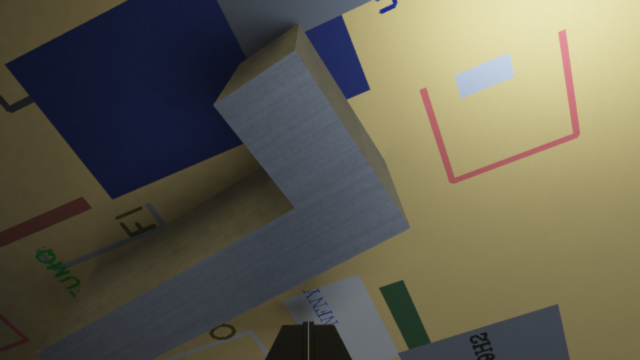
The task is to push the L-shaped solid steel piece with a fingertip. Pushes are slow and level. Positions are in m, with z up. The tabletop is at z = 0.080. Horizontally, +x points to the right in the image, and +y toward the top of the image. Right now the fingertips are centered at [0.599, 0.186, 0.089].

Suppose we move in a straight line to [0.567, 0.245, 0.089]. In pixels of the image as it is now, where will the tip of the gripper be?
[155, 154]

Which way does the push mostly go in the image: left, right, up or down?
up

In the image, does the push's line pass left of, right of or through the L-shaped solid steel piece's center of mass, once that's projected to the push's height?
Left of it

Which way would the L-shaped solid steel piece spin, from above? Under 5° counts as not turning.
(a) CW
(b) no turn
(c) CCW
a

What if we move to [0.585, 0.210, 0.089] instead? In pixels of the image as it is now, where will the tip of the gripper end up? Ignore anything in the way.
[252, 277]
